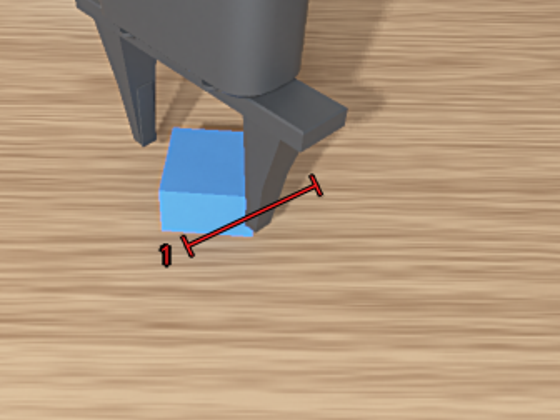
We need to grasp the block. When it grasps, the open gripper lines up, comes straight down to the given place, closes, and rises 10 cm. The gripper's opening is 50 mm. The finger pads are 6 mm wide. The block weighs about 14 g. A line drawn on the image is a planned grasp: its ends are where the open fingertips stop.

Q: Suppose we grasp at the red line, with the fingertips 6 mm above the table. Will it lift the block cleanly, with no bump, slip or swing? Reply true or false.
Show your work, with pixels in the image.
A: Open fingertips: [187, 246] and [316, 185]
Way in: clear.
The fingers overlap it by 11 mm from their tips.
They meet a corner or a slope.
That's too steep for friction to hold.
Answer: false
